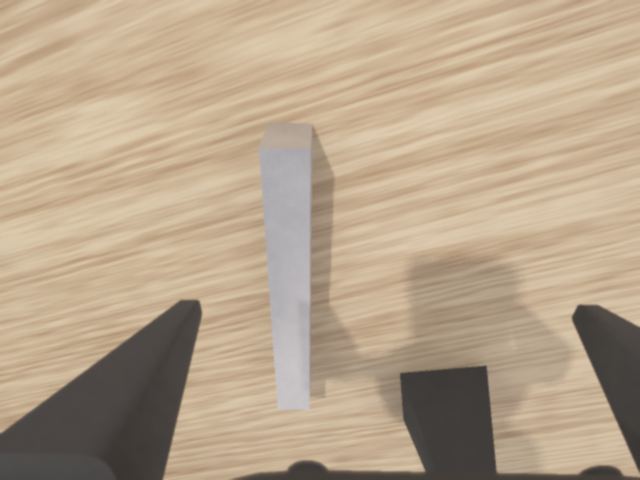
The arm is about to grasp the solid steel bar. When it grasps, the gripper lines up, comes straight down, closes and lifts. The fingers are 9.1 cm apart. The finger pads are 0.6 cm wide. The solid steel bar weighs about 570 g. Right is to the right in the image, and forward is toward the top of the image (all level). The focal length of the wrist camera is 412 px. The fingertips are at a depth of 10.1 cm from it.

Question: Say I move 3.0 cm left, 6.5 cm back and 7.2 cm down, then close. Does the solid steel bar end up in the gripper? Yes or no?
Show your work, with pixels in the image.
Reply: Open fingertips: [198, 297] and [387, 299]
Their height above the table: 1.6 cm
Way in: clear.
The fingers overlap it by 0.9 cm from their tips.
Width at the pads: 1.7 cm
Once gripped, the pads press on it head-on.
Weight: about 570 g
Center of mass: [292, 291], 0.2 cm horizontally from the middle of where it's gripped
The pads can hold that.
Answer: Yes

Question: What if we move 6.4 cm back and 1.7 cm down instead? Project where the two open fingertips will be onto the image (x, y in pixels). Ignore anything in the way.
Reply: [241, 401] and [489, 404]

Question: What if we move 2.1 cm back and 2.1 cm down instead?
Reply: [229, 307] and [517, 310]

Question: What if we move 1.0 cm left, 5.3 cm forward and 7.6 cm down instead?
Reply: [201, 18] and [485, 19]

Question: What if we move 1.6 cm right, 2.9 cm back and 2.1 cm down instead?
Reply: [281, 326] and [560, 329]
